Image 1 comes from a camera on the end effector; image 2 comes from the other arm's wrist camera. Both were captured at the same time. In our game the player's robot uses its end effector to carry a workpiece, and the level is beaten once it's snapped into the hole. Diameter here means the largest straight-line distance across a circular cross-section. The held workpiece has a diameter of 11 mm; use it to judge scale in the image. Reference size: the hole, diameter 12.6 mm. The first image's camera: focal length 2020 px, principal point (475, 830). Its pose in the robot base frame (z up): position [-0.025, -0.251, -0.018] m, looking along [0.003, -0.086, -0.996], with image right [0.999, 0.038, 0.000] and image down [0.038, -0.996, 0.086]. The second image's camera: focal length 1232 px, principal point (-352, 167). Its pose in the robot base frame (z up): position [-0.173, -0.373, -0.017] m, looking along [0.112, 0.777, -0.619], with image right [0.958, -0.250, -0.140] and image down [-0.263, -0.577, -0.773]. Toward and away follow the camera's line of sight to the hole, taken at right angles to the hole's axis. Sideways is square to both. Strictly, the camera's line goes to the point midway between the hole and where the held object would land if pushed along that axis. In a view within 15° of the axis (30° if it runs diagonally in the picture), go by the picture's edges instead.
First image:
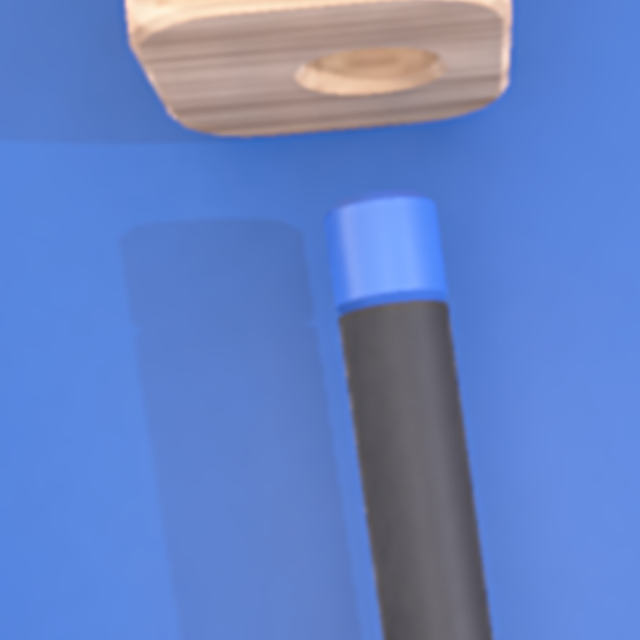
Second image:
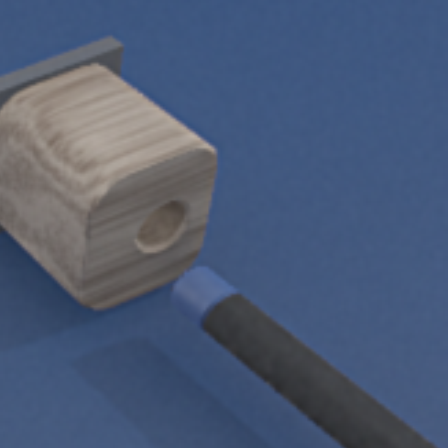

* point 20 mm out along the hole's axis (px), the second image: (229, 282)
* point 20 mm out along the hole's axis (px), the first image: (391, 289)
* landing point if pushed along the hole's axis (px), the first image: (368, 98)
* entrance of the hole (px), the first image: (372, 71)
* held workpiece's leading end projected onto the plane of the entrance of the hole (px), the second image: (156, 257)
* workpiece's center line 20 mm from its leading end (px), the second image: (258, 341)
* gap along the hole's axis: 9.9 mm
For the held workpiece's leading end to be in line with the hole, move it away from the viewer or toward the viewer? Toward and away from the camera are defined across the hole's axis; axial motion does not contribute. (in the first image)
toward
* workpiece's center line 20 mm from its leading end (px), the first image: (406, 407)
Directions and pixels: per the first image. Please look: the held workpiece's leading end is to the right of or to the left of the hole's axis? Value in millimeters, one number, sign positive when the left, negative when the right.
0.6
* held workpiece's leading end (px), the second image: (187, 284)
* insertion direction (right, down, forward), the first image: [-0.08, -0.99, -0.09]
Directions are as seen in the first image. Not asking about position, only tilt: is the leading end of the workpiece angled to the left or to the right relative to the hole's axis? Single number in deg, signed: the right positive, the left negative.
-3
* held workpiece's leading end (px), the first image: (377, 201)
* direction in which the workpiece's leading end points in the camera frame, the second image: [-0.41, -0.53, 0.74]
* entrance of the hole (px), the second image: (164, 226)
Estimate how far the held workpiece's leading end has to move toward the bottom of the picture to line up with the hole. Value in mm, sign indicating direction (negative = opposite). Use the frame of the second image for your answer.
-6.1
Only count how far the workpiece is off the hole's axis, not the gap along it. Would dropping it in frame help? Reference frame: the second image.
No
